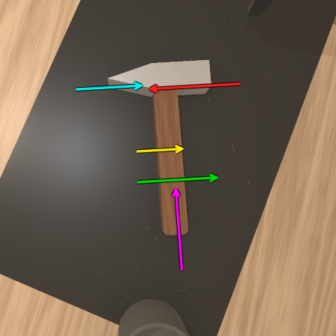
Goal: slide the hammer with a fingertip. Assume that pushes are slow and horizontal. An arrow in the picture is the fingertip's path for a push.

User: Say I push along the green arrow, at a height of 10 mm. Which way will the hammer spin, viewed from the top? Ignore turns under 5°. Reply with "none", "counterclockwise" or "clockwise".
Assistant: counterclockwise
